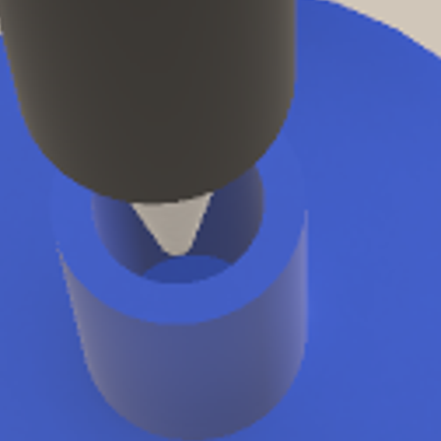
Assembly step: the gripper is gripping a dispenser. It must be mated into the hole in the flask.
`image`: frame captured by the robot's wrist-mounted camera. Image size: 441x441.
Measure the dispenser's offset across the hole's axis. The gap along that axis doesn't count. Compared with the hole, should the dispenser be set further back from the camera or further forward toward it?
Further back
